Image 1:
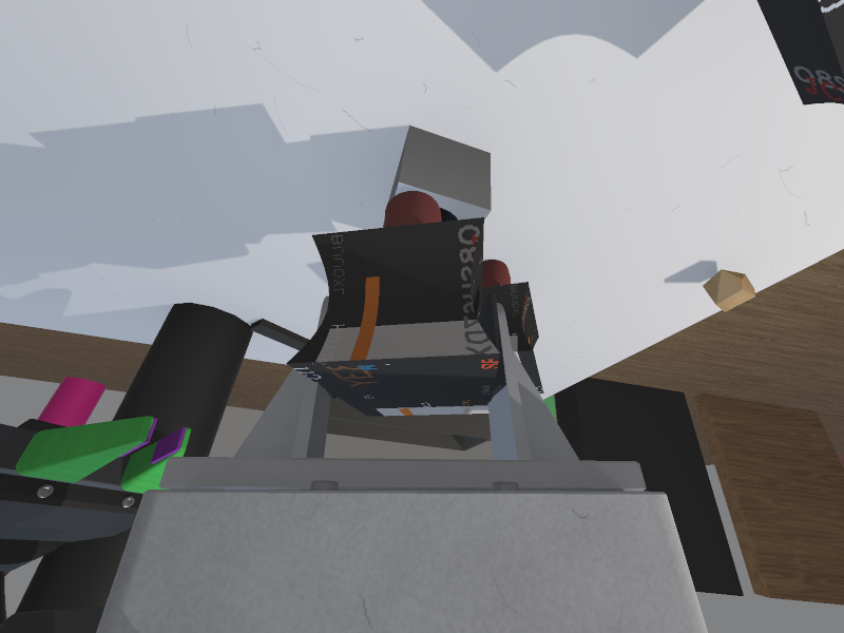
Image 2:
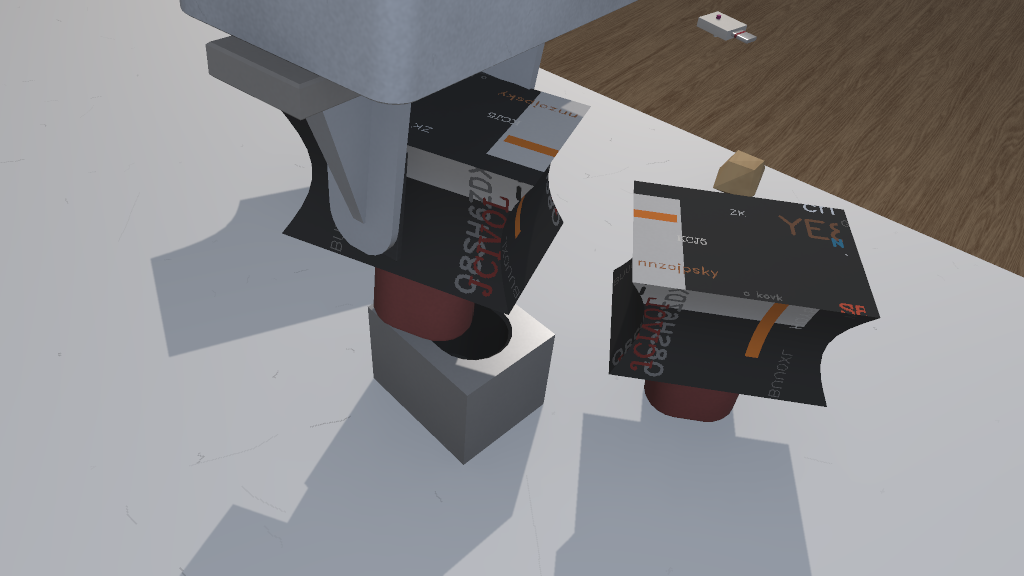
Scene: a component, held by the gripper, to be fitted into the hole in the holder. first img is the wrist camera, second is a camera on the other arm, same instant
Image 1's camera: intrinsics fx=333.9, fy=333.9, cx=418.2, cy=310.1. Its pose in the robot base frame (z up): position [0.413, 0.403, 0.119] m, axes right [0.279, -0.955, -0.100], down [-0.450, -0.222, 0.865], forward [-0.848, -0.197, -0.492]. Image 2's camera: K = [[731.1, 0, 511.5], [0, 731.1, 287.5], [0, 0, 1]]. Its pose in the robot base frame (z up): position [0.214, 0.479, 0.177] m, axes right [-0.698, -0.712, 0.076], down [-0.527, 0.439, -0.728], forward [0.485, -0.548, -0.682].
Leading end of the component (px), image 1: [415, 219]
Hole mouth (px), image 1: [427, 236]
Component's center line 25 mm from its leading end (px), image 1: [414, 278]
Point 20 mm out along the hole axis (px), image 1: [422, 279]
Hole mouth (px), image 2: [461, 320]
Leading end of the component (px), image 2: [422, 313]
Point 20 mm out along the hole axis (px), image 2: [463, 266]
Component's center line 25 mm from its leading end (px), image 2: [429, 240]
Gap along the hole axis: 1.2 mm
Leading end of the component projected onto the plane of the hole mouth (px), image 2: [422, 316]
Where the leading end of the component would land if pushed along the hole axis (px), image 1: [415, 217]

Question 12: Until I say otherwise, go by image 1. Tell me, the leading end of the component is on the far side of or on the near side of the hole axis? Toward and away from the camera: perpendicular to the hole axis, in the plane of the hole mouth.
Near side

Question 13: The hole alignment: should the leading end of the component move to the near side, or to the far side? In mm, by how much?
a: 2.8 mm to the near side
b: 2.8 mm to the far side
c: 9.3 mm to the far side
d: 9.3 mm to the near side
c

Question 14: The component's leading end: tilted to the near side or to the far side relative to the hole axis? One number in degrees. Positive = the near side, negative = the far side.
1.3

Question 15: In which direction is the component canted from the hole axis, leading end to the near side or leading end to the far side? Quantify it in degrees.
1.3° to the near side

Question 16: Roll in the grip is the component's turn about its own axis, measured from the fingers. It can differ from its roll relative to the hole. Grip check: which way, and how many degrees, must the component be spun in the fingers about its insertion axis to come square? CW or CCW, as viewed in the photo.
CW 12.8°

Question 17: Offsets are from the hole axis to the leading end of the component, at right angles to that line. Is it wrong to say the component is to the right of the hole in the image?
Yes

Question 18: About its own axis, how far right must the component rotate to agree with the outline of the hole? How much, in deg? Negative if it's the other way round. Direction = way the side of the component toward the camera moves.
24.9

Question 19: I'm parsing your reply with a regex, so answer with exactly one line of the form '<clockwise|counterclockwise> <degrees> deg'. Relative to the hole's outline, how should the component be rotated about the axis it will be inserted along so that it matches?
clockwise 24.9 deg

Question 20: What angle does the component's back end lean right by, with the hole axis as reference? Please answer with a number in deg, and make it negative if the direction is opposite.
5.6

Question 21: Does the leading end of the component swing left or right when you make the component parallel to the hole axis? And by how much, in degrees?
5.6° right

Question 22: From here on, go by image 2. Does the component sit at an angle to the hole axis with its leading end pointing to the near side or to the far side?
Near side

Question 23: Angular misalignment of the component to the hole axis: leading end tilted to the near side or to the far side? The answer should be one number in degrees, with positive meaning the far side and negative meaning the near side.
-3.7
